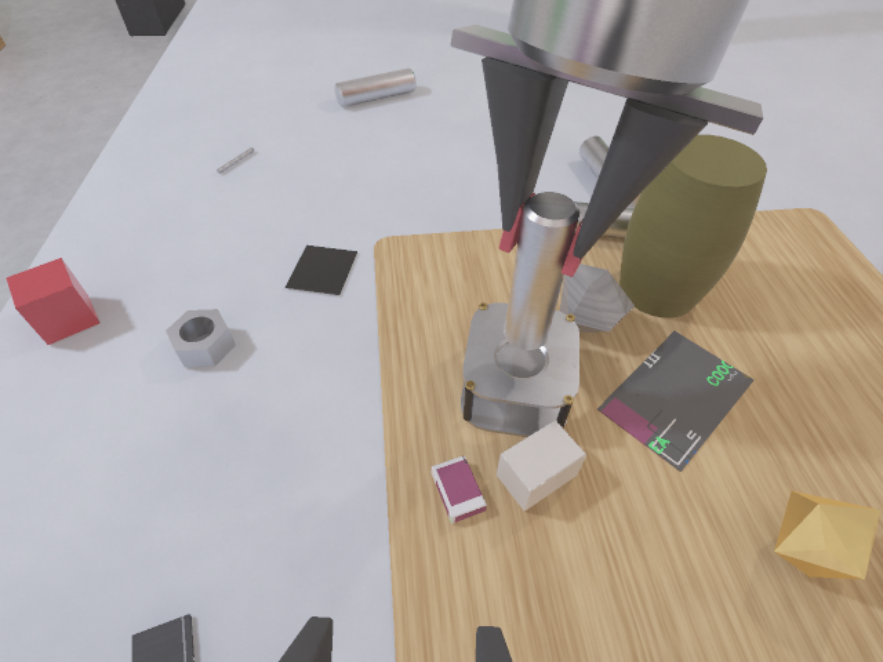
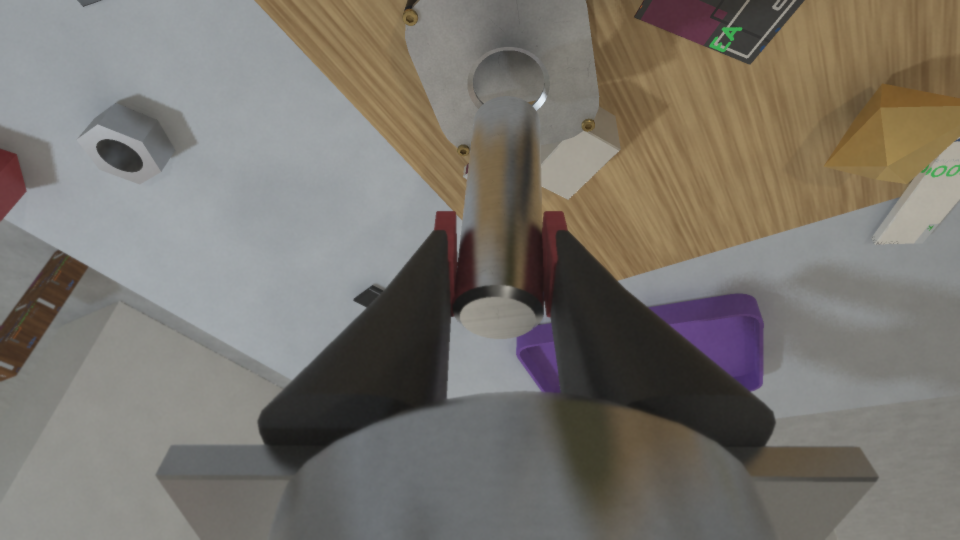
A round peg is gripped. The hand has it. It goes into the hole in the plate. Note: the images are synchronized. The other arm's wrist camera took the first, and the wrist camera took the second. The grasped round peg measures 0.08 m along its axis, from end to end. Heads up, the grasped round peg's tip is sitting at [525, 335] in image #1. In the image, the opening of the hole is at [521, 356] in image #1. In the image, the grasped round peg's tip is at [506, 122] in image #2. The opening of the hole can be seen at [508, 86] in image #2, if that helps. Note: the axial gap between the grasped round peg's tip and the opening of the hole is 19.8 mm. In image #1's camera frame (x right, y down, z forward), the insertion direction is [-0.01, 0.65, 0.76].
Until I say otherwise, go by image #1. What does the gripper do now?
It's lined up and straight, so slide it straight in.
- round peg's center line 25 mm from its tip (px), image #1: [532, 301]
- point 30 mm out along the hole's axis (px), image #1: [528, 320]
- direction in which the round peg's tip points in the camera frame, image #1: [-0.01, 0.65, 0.76]
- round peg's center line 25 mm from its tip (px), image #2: [504, 170]
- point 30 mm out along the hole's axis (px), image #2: [505, 138]
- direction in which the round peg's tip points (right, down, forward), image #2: [0.06, -0.78, 0.62]
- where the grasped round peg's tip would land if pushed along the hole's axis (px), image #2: [508, 88]
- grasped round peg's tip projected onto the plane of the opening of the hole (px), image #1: [520, 358]
